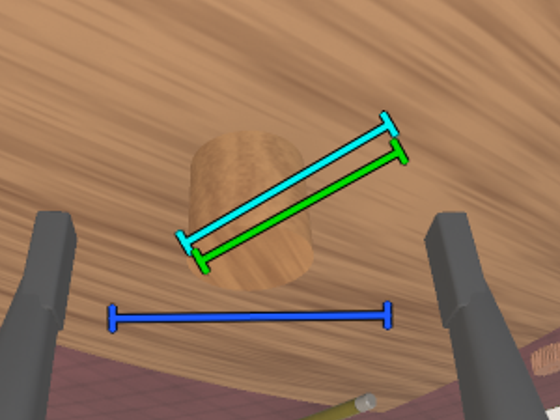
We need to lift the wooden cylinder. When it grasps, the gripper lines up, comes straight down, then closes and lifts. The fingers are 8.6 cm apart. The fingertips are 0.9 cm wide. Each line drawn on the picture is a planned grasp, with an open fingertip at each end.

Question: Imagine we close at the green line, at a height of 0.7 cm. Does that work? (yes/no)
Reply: no
